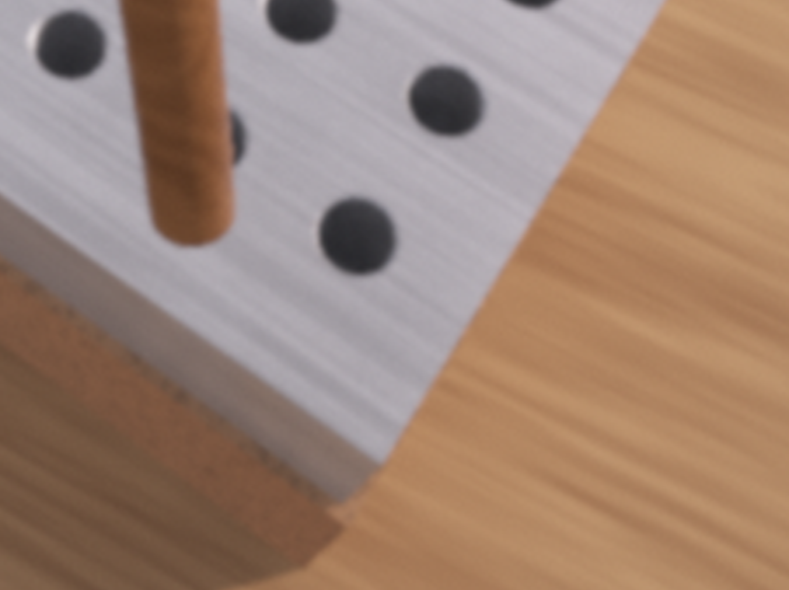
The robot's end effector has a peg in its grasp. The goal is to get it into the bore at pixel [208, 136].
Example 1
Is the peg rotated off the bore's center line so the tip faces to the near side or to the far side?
near side
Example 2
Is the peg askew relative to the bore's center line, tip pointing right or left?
right
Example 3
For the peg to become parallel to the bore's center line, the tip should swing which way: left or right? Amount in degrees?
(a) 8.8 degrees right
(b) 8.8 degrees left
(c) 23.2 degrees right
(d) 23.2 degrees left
b
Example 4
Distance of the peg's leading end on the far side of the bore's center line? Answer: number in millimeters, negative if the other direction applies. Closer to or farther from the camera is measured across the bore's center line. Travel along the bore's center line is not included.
-15.7
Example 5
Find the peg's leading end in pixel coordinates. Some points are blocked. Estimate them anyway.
(192, 210)
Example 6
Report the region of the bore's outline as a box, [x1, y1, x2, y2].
[170, 100, 247, 173]
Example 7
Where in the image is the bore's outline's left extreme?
(170, 129)
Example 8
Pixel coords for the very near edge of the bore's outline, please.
(202, 172)
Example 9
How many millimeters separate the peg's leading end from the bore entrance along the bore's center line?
22.8 mm
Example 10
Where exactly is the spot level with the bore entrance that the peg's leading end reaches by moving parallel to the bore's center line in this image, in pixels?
(181, 274)
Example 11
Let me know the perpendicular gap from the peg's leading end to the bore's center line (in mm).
15.7 mm
